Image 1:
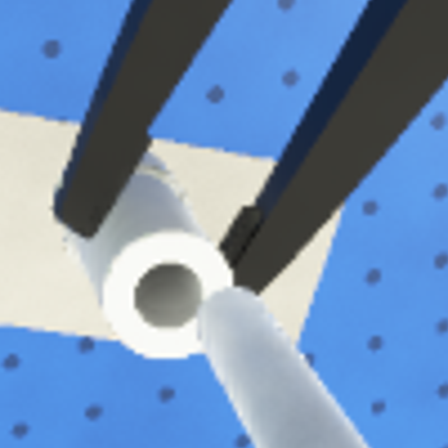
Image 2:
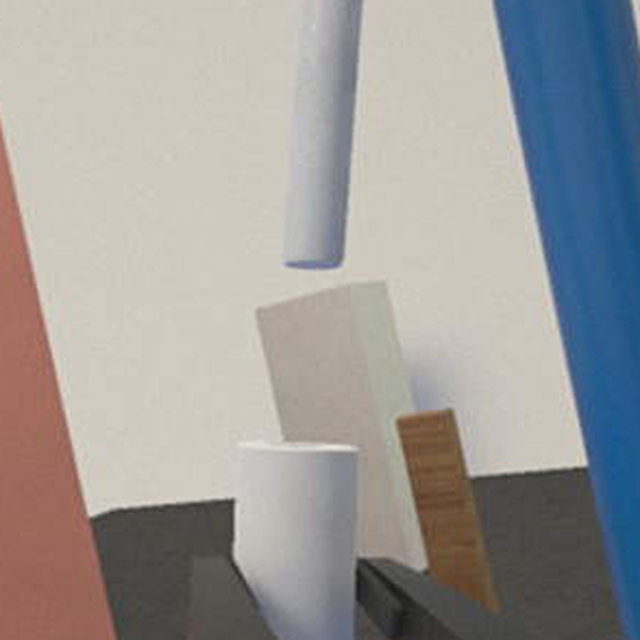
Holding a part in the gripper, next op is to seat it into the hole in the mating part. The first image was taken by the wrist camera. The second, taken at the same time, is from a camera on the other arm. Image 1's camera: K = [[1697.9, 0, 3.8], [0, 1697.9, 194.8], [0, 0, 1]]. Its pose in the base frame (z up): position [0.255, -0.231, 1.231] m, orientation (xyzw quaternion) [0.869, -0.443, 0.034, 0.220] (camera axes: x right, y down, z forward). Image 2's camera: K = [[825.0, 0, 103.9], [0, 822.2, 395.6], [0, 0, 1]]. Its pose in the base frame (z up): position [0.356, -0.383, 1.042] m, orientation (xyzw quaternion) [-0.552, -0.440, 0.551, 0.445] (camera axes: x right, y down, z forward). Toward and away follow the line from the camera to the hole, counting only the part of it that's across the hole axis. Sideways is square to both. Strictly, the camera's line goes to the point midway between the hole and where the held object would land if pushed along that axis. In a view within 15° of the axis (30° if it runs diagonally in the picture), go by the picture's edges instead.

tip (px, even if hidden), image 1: (231, 321)
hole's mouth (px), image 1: (168, 296)
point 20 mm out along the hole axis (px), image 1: (193, 338)
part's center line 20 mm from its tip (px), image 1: (259, 367)
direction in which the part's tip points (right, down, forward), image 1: [-0.03, -0.19, 0.98]
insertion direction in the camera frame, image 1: [-0.06, -0.22, 0.97]
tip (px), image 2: (312, 265)
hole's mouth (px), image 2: (297, 445)
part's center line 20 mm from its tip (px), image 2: (321, 134)
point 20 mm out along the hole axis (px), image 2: (300, 319)
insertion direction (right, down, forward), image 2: [-0.03, 1.00, -0.01]
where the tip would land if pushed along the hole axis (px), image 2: (307, 447)
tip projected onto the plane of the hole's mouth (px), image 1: (192, 263)
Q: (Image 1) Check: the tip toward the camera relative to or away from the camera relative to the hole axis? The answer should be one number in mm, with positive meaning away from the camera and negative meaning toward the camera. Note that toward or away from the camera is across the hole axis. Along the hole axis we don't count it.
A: -2
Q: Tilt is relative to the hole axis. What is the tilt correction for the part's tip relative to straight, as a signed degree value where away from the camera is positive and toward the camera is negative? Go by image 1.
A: -2°
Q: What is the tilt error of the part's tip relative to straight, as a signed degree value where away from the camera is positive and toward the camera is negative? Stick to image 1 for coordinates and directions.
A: +2°
